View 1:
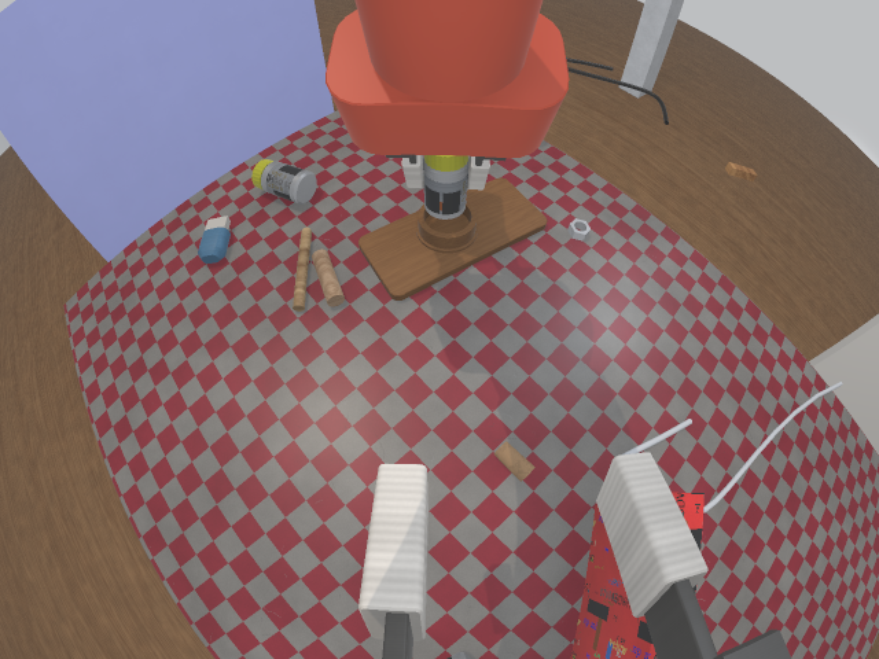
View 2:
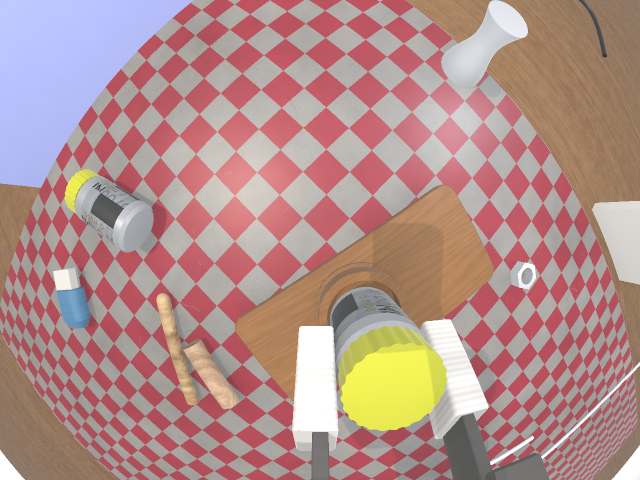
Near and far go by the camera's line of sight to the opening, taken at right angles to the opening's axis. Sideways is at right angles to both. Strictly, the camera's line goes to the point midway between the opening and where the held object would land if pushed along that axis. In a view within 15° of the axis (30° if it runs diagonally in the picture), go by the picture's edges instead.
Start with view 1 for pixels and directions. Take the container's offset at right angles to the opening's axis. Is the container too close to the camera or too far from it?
Too far
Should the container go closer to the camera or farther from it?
Closer
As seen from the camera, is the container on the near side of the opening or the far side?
far
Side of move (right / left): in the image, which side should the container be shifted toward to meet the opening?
Right
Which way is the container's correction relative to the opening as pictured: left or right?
Right
